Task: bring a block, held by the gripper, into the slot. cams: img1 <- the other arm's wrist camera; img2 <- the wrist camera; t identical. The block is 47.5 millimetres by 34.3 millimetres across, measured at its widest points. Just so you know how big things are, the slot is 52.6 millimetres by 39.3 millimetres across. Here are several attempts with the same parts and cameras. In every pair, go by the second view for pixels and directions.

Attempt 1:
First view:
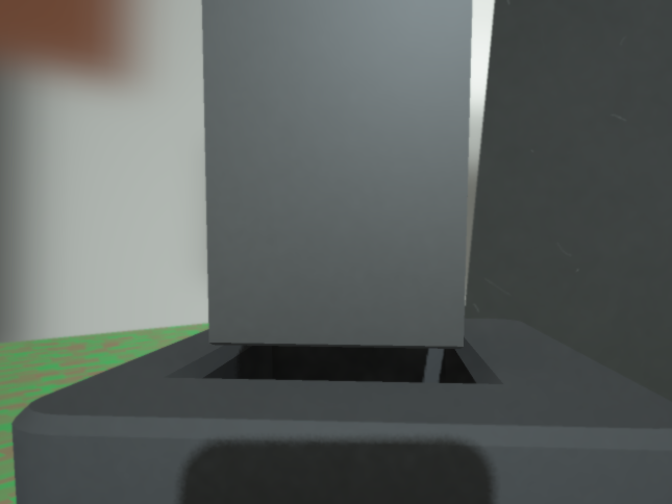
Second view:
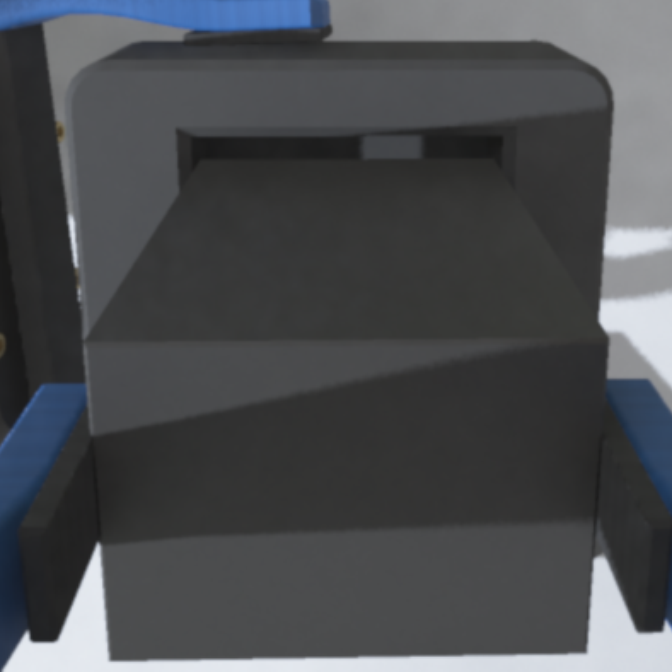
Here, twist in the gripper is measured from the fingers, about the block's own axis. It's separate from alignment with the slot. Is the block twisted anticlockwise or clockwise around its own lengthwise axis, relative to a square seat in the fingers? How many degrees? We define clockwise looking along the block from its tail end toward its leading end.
0°

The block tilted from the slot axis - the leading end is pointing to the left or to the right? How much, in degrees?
0°

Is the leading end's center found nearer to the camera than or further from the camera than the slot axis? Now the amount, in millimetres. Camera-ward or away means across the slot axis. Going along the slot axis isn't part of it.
0 mm
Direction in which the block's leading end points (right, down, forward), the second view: [-0.02, -0.24, 0.97]

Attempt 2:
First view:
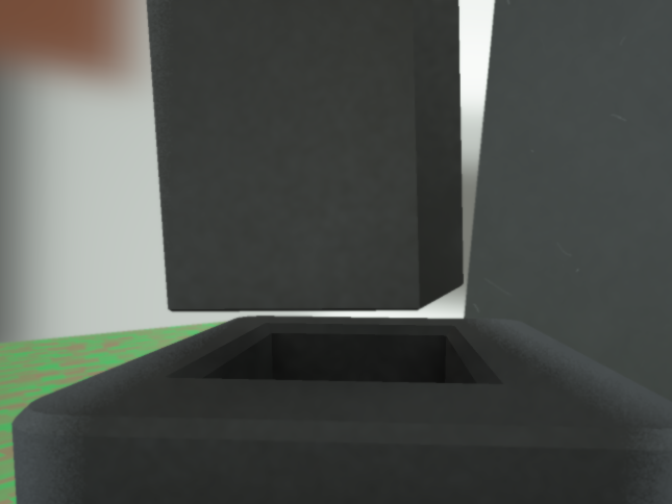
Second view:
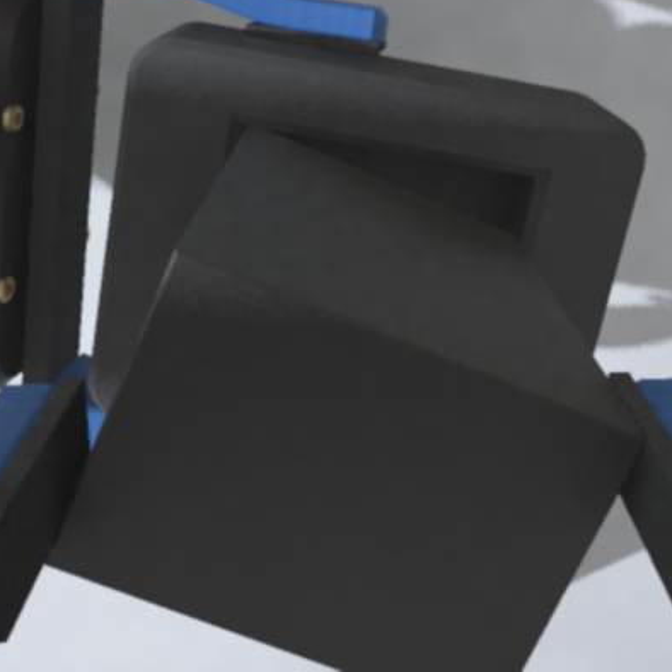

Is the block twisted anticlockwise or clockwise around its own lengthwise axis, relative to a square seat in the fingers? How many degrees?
Clockwise, 24°

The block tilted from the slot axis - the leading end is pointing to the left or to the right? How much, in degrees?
Left, 1°

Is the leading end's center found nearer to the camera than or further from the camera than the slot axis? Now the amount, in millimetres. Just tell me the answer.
Nearer, 1 mm
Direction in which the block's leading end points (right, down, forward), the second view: [-0.03, -0.20, 0.98]

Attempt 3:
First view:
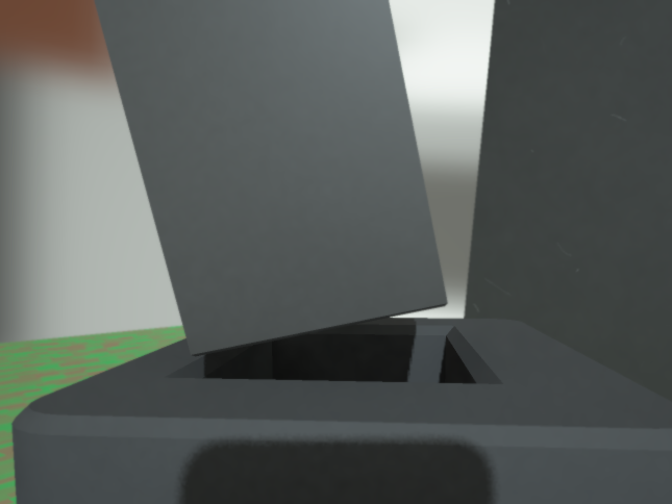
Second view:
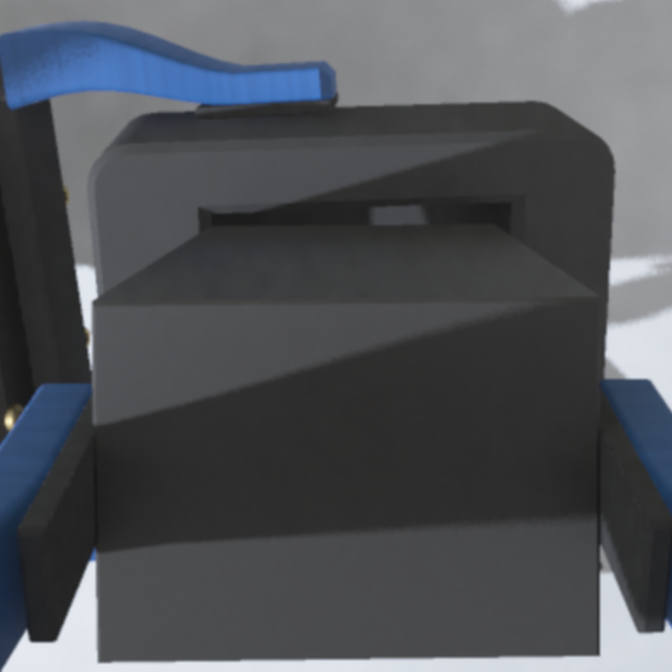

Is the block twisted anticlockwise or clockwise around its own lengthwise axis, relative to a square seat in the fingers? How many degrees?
0°

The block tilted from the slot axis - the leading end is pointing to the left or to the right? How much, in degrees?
Right, 2°

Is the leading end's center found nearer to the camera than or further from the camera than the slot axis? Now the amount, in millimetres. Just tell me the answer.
Nearer, 2 mm
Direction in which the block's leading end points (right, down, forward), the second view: [-0.01, -0.03, 1.00]
